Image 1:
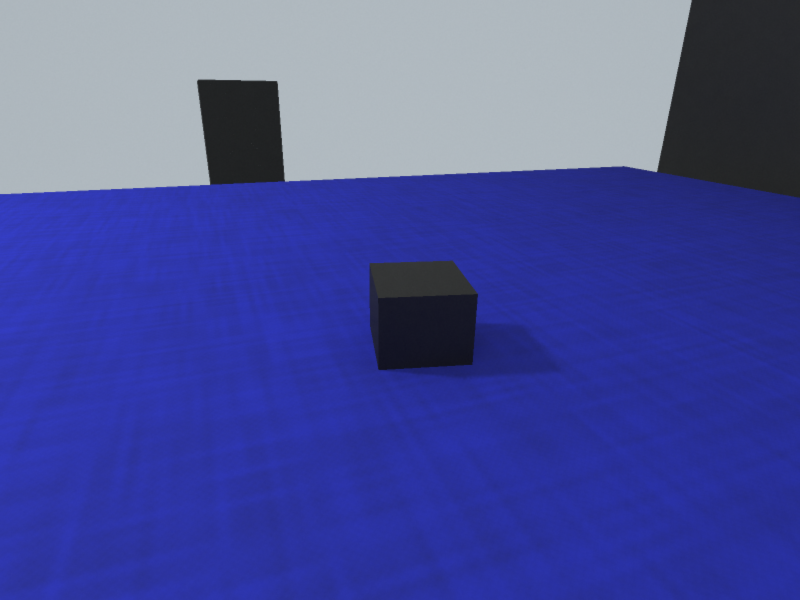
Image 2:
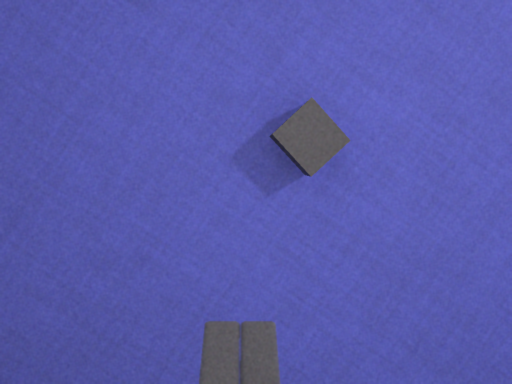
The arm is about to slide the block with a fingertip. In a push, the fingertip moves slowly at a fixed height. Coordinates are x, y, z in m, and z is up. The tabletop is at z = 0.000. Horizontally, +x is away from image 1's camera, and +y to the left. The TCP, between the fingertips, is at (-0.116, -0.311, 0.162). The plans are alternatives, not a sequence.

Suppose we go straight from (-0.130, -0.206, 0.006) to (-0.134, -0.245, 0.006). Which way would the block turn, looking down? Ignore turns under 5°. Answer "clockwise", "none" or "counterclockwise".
clockwise

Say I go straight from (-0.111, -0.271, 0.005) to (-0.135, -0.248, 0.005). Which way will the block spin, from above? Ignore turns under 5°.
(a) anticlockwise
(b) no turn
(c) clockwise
a

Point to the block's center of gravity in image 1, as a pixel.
(418, 311)

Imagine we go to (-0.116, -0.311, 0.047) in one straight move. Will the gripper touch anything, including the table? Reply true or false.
false

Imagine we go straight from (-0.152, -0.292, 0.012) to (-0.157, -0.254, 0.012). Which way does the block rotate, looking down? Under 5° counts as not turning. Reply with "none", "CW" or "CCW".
CW

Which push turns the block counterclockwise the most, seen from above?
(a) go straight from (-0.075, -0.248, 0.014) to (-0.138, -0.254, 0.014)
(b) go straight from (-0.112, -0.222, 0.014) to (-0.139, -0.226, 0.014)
(b)

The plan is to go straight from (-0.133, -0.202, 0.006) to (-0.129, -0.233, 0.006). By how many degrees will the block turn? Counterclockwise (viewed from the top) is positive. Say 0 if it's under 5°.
-46

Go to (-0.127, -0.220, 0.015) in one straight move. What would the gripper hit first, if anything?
The block

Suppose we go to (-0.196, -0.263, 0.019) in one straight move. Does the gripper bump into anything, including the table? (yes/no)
no

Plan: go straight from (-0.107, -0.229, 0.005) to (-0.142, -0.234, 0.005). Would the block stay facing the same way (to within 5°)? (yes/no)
no

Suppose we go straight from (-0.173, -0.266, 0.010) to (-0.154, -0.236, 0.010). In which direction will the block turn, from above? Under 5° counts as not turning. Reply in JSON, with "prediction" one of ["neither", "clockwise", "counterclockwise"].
{"prediction": "clockwise"}
